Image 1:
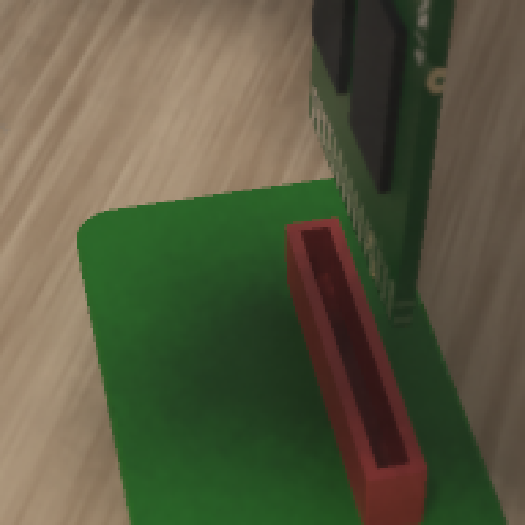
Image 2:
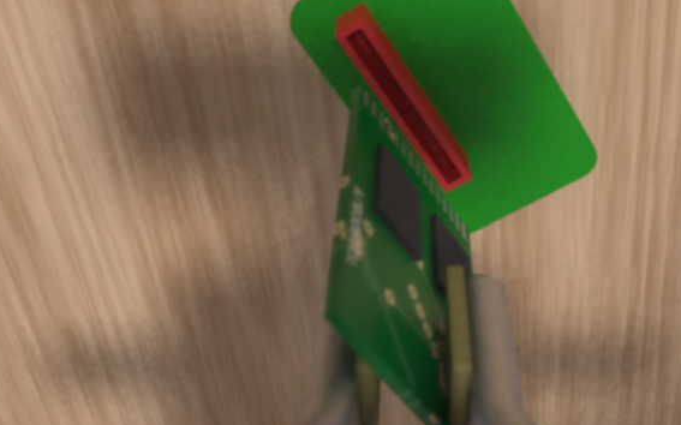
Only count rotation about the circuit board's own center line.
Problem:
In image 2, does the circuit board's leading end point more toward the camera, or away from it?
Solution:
away
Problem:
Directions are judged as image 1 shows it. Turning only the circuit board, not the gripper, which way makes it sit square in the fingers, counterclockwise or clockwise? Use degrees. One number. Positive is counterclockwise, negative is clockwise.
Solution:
-31
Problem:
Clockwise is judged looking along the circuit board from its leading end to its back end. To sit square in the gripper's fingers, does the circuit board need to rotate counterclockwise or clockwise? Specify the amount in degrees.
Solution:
counterclockwise, 31°
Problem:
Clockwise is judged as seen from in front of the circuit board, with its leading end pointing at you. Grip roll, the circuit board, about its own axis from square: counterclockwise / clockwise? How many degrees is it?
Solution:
clockwise, 31°
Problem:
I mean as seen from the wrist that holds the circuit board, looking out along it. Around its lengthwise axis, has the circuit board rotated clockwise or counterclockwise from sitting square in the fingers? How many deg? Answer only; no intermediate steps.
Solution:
counterclockwise, 31°
